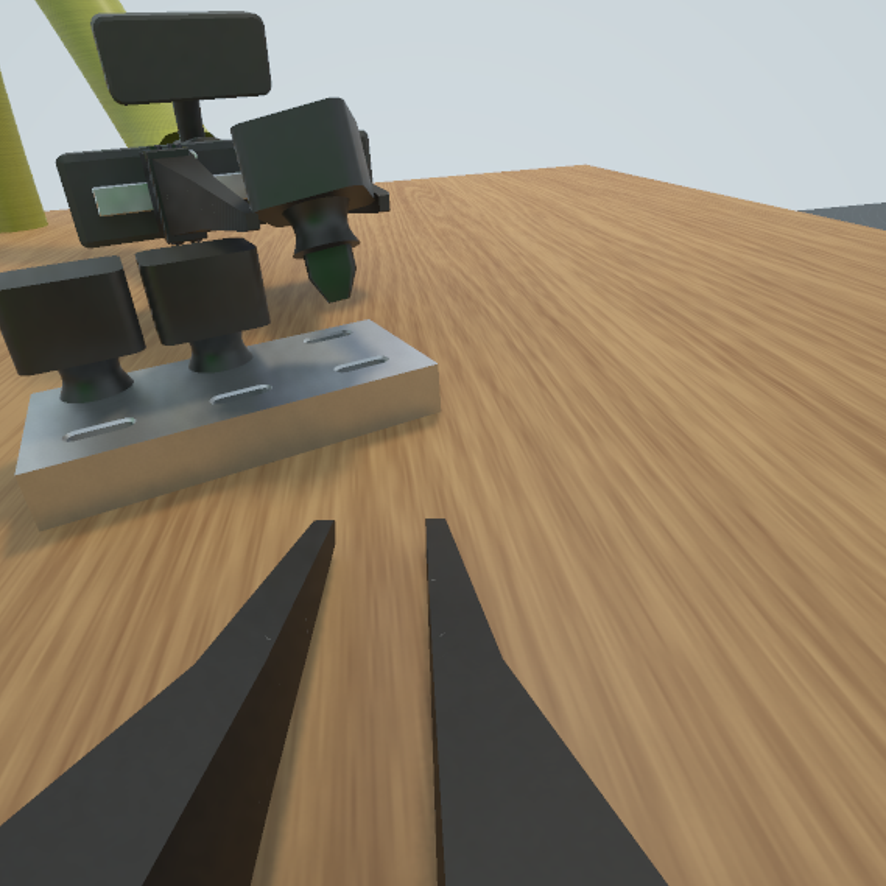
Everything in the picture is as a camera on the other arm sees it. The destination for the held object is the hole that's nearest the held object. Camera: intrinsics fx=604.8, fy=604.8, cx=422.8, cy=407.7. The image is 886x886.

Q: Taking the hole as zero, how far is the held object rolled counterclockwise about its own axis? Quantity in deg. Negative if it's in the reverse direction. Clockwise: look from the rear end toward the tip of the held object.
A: -29
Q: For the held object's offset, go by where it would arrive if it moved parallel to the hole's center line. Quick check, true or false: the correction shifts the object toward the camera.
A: True
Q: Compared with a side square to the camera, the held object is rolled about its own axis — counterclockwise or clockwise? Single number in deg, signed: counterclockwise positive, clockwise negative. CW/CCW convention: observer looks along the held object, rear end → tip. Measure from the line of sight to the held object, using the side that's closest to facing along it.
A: -12
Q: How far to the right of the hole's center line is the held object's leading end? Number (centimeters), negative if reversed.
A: -0.43
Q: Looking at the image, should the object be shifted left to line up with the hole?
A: No
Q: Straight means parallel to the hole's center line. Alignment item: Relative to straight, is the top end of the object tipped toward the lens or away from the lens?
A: The top end is tipped 21° away from the lens.
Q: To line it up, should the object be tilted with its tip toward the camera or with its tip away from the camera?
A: Tilt it 21° with its tip away from the camera.
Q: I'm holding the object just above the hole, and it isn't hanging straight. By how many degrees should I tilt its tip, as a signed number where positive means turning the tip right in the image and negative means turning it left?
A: -6°
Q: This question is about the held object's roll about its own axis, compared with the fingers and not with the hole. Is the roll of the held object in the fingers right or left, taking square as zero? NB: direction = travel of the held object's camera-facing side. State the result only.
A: left
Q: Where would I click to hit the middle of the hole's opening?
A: (361, 364)
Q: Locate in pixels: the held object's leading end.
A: (339, 300)
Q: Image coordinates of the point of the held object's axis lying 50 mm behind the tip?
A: (298, 136)
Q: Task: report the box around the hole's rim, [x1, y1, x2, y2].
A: [336, 356, 386, 371]
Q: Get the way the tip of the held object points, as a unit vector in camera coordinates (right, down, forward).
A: [0.23, 0.97, 0.11]
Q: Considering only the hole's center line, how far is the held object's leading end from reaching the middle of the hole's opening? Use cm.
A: 2.00 cm
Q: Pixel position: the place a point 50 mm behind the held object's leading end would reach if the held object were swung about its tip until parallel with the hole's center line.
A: (315, 122)
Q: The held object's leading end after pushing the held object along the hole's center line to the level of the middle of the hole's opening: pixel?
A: (347, 360)
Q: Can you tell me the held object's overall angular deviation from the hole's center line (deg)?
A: 22°
